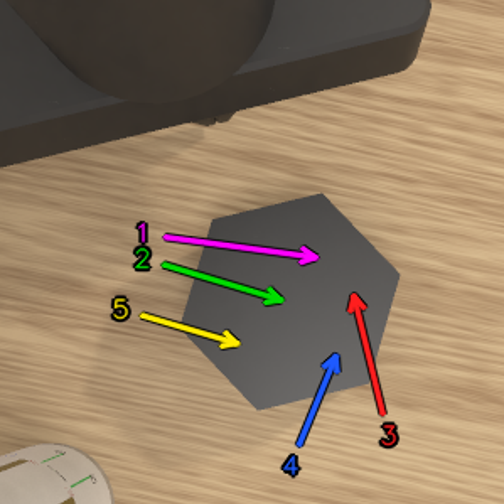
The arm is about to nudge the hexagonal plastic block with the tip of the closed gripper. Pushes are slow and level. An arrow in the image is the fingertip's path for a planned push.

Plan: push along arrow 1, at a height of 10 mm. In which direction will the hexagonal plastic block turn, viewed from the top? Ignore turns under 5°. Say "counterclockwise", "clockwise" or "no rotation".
clockwise
